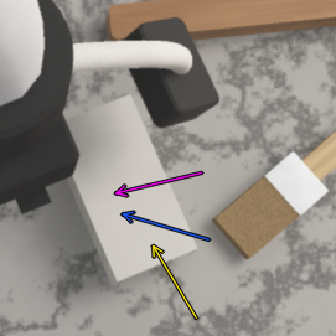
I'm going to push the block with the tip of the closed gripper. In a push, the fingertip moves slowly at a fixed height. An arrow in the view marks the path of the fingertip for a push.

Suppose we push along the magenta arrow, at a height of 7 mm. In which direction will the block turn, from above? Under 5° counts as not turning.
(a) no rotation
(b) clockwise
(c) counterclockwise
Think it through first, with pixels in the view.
The push goes from [201, 172] to [116, 193].
In the view, it goes mostly left.
The center of mass is at [120, 191].
The push's line passes through the center of mass.
Pushing left, through the center of mass, slides it with almost no turn.
Answer: a
